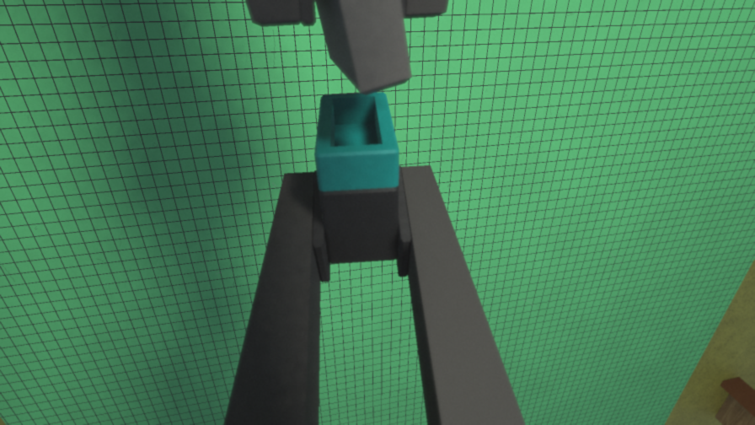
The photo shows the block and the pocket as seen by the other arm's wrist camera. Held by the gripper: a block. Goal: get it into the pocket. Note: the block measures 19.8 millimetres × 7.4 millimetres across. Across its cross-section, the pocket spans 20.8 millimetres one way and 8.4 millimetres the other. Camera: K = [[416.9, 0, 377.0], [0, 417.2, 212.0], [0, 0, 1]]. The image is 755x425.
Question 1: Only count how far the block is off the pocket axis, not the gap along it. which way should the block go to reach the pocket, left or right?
left
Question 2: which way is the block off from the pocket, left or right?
right
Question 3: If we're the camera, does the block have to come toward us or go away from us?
away from us
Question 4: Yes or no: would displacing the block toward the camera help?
No
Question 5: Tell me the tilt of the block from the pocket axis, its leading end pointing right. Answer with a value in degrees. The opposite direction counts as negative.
9
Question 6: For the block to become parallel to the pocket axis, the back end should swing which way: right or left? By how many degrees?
Right, 9°
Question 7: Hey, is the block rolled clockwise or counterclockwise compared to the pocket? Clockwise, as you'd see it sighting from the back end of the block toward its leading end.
Counterclockwise
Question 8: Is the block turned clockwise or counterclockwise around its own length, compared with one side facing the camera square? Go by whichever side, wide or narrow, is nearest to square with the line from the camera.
Counterclockwise
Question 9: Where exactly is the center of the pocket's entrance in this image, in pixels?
x=354, y=118
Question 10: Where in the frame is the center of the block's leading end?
x=367, y=72
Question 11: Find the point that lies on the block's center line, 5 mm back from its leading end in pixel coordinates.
x=360, y=38
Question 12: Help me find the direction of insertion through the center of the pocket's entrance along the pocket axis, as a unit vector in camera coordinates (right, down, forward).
[0.02, 0.80, 0.60]
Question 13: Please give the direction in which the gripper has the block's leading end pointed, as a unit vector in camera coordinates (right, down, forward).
[0.19, 0.79, 0.59]
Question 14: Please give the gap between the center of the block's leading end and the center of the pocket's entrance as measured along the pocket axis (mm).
10.3 mm
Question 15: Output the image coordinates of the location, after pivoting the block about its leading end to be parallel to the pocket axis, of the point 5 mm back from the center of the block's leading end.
x=365, y=37
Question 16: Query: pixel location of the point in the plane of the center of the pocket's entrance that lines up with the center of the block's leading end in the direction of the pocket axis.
x=369, y=133
